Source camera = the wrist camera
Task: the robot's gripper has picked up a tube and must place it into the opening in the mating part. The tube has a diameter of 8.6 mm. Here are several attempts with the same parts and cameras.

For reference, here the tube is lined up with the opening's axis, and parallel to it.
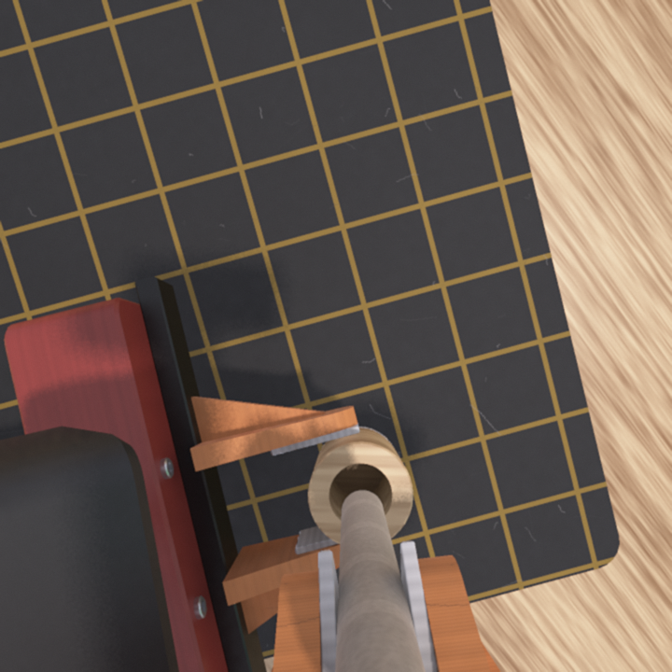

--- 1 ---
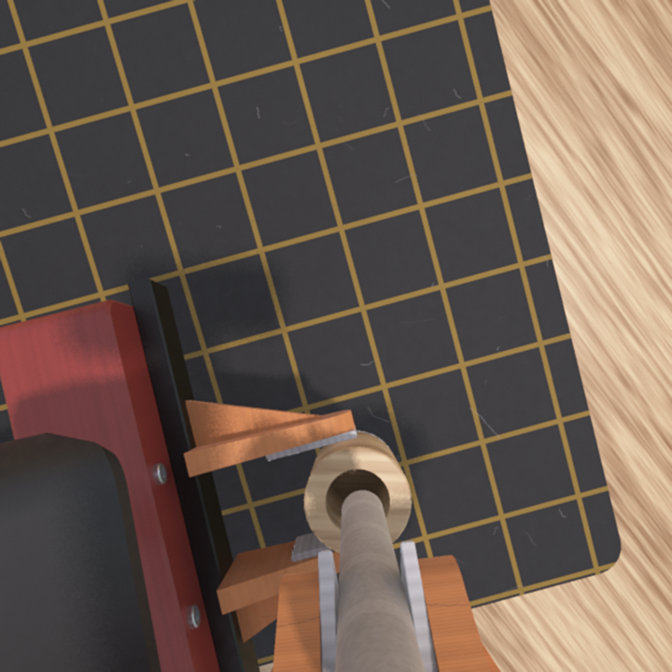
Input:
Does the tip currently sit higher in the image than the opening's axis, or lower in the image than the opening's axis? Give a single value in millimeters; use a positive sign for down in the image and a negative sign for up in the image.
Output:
-0.8
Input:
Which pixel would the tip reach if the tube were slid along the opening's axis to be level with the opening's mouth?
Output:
(361, 498)
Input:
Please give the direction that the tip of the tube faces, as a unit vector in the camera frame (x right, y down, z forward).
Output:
[-0.01, 0.05, 1.00]

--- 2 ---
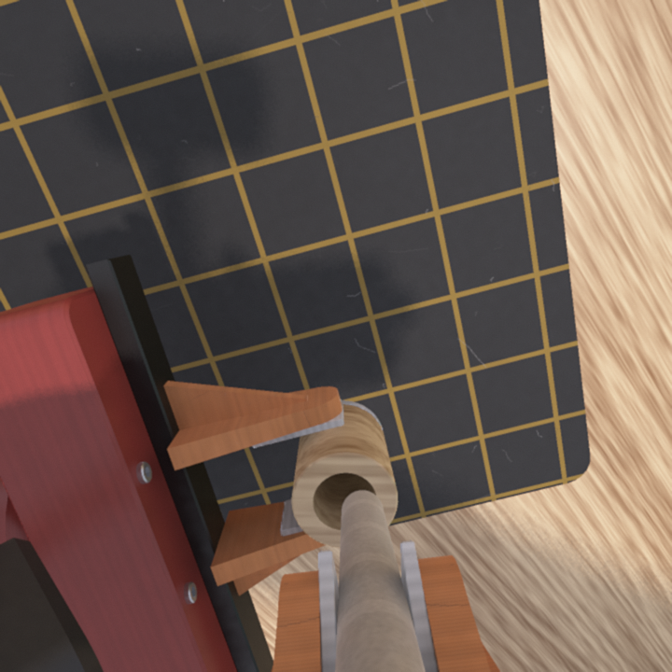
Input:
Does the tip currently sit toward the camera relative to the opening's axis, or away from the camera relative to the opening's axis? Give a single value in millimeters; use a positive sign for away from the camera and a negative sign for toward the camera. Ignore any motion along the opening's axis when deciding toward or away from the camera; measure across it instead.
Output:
-4.5
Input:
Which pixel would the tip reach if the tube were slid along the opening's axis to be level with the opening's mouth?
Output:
(359, 482)
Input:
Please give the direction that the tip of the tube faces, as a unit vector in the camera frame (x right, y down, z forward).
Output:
[-0.01, 0.05, 1.00]

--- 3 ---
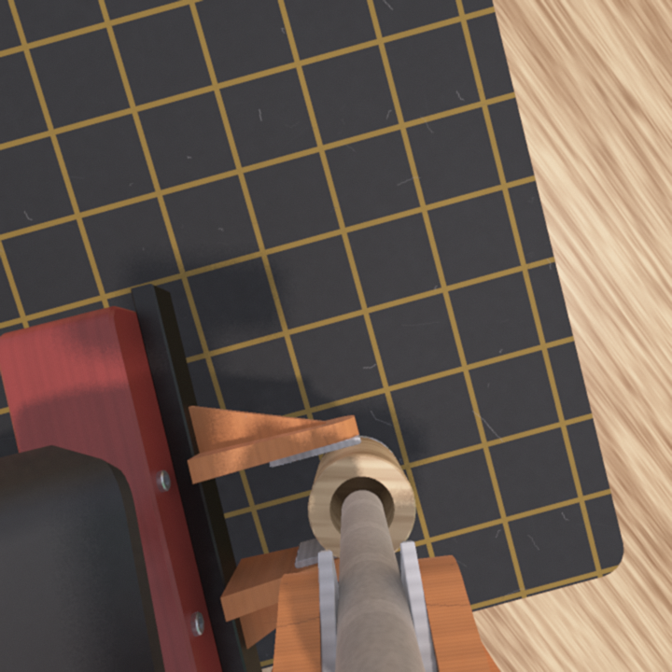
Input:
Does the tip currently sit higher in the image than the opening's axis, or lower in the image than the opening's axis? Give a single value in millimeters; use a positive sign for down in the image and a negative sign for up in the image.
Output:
-2.4
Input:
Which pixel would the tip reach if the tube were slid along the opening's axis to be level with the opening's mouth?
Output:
(361, 498)
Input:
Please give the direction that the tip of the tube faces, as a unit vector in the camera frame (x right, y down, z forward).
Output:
[-0.01, 0.05, 1.00]
